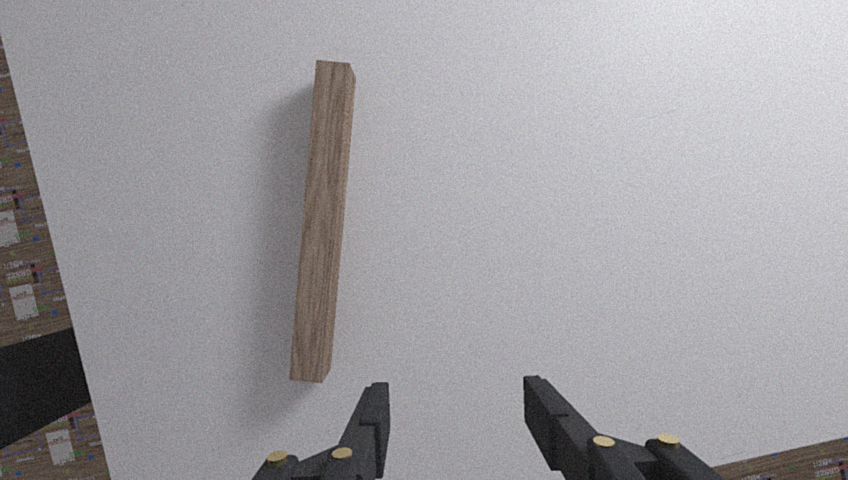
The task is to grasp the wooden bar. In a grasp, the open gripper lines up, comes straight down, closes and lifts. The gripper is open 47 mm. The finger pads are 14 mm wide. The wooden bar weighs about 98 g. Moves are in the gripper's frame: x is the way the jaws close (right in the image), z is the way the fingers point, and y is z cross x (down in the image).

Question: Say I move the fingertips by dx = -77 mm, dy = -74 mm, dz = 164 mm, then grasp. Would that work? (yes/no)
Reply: yes

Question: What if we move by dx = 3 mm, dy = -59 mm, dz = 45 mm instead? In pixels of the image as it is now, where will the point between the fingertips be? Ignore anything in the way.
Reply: [450, 232]
